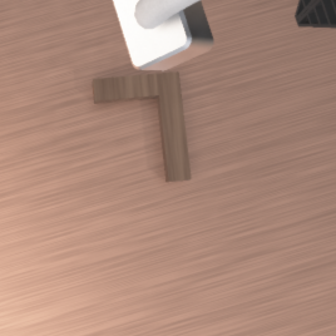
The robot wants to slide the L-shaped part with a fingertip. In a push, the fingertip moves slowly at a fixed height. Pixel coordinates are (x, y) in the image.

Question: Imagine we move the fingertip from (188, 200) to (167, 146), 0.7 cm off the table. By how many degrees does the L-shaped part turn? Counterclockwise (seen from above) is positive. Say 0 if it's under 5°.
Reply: 0
